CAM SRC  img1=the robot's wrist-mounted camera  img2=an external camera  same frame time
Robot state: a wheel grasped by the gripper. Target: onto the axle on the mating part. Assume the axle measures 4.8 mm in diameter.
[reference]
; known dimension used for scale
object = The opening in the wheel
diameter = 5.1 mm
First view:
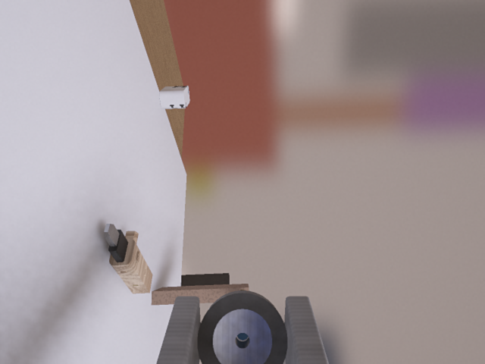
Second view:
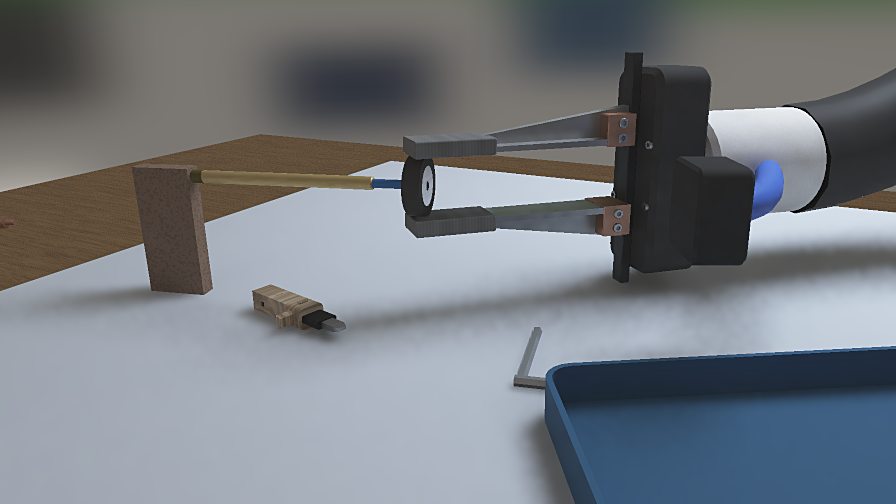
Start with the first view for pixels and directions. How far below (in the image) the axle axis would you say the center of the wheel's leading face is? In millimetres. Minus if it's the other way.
-0.3
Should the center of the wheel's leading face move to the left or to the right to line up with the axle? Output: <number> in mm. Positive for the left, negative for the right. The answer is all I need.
-0.1
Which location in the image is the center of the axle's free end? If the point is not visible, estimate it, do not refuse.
(242, 333)
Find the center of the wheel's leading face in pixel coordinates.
(242, 333)
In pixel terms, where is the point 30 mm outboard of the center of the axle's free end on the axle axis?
(242, 358)
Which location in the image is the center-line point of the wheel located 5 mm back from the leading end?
(242, 337)
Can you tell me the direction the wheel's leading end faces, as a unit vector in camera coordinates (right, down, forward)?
[0.00, 0.22, 0.97]
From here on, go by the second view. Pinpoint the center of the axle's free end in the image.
(406, 184)
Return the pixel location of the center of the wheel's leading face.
(409, 185)
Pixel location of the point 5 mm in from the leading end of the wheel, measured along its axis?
(418, 185)
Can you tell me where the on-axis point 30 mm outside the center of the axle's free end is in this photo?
(462, 186)
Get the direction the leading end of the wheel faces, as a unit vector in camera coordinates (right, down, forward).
[-0.97, -0.06, 0.24]
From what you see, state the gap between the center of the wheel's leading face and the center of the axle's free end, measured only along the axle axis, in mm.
1.9
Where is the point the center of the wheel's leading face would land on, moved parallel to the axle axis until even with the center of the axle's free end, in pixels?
(406, 185)
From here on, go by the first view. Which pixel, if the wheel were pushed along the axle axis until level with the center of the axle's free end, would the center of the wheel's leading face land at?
(242, 332)
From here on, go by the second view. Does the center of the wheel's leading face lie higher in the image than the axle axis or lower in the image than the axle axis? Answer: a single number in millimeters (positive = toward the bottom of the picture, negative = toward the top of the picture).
0.2
